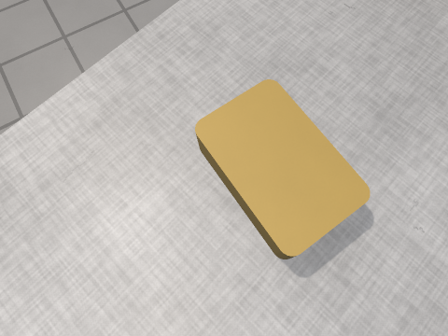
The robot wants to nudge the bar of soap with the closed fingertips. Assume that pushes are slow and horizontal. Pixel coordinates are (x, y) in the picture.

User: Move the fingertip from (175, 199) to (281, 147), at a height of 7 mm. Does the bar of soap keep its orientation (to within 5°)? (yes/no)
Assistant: no
